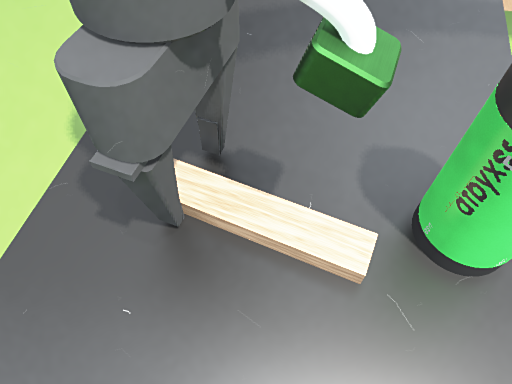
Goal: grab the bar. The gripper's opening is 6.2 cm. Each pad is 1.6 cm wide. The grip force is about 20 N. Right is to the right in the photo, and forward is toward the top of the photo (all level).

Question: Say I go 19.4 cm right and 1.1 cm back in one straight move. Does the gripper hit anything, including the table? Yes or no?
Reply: Yes
